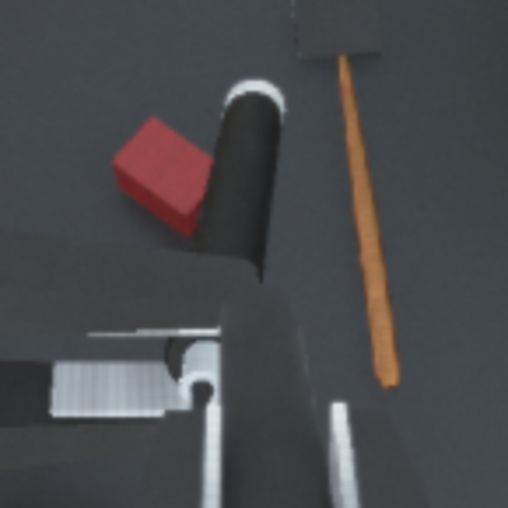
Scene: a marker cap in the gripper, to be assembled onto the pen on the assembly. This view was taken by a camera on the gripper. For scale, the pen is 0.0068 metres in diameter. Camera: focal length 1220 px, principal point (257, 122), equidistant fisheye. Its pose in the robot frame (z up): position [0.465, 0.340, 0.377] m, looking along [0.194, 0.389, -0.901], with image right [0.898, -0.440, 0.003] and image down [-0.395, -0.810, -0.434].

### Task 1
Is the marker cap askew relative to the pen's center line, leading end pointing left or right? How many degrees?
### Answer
4° left
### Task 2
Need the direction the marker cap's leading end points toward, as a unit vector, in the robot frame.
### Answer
[0.24, 0.56, -0.80]
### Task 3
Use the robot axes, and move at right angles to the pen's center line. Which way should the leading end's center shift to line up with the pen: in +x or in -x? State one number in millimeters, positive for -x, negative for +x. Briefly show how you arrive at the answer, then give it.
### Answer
Move right ≈ -5.8 mm, along [0.82, -0.56, -0.06]
Move away from the camera ≈ 18.1 mm, along [-0.42, -0.54, -0.72]
x: -5.8 × 0.82 + 18.1 × -0.42 = -12.4 mm
So: 12.4
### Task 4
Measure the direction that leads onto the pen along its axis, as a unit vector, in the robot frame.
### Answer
[0.38, 0.62, -0.69]
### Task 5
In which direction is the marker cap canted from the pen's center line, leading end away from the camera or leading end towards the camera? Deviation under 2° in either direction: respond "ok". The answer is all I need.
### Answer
away
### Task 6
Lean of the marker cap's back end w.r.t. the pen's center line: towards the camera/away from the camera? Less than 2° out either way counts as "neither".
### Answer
towards
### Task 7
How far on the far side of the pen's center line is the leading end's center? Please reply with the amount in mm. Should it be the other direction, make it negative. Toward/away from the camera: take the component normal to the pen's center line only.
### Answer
-18.1
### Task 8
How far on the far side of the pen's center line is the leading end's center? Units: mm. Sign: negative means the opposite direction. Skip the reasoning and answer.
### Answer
-18.1
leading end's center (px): (258, 320)
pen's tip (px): (198, 410)
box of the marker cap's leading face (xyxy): [218, 282, 298, 357]
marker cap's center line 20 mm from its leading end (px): (265, 386)
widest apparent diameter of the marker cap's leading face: 80 px
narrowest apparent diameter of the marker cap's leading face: 74 px
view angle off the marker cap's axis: 21°
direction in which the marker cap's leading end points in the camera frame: [-0.03, -0.20, 0.98]
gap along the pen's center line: 5.1 mm
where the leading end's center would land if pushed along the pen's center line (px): (261, 300)
